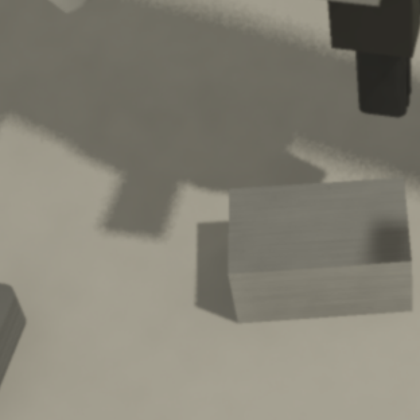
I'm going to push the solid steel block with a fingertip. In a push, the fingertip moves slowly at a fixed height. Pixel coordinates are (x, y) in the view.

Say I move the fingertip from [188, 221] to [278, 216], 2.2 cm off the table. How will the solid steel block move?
It slides, and turns clockwise by about 20° (seen from above).
